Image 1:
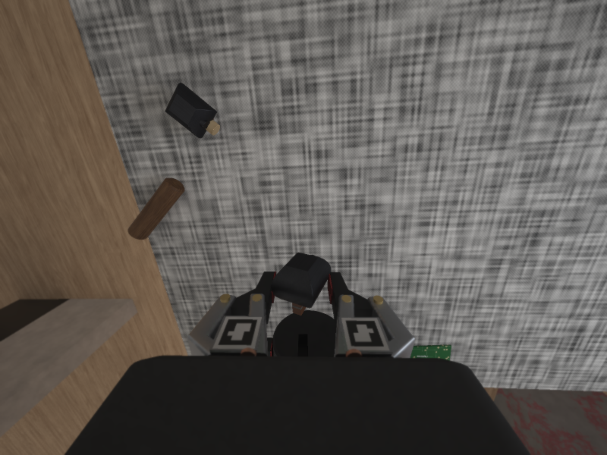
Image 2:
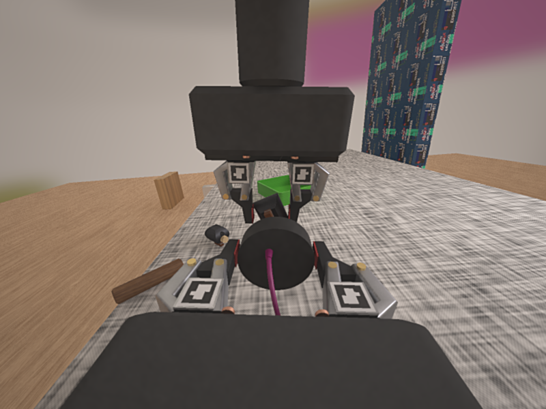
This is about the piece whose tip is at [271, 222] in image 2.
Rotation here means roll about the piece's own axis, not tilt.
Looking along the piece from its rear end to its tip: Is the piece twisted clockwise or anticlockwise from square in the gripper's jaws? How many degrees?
Clockwise, 24°

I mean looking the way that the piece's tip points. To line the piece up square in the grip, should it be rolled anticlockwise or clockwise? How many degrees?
Anticlockwise, 24°
